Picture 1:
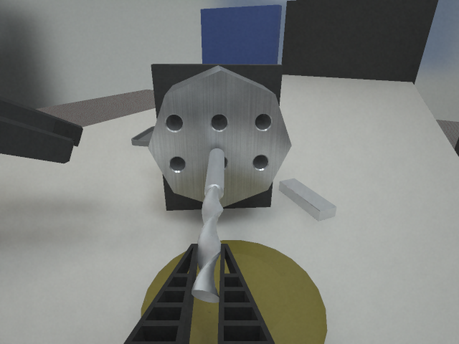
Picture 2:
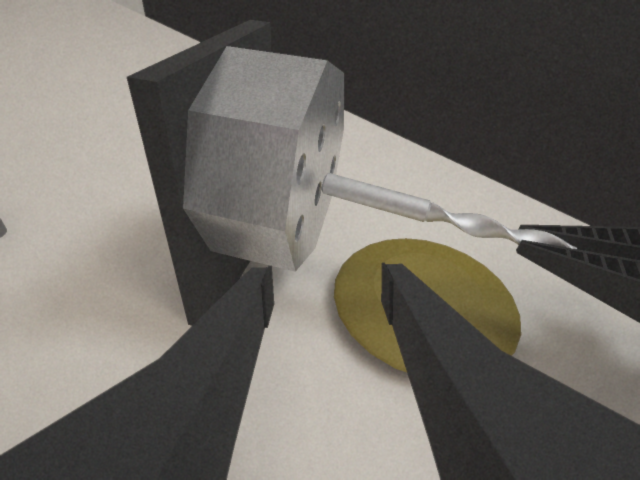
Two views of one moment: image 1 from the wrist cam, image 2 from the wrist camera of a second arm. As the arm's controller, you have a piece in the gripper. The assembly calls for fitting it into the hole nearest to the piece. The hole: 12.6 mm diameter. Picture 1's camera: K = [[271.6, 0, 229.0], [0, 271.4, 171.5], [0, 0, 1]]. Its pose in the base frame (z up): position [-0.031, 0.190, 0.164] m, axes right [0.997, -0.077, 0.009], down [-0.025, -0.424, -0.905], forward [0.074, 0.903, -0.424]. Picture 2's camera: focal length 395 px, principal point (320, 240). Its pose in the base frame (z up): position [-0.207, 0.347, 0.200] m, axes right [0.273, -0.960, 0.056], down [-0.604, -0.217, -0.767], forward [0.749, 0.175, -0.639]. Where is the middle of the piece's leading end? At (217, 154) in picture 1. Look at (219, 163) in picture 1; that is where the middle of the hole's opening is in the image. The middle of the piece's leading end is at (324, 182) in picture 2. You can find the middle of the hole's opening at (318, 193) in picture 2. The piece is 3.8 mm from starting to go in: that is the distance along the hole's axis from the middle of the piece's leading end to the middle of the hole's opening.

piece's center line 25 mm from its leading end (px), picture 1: (215, 169)
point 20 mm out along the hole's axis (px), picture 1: (220, 174)
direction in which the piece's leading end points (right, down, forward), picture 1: [-0.01, -0.46, 0.89]
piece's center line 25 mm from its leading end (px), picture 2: (368, 194)
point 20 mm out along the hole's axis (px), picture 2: (352, 200)
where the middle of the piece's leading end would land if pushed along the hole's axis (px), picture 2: (318, 181)
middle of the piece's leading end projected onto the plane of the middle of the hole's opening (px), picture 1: (216, 152)

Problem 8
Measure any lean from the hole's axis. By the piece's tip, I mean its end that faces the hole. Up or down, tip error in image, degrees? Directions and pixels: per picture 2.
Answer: Up 4°

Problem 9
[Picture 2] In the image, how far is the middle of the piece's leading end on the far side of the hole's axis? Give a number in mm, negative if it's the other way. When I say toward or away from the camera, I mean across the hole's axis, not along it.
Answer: -7

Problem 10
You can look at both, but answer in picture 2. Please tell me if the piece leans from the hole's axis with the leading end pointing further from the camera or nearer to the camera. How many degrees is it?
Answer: further, 2°
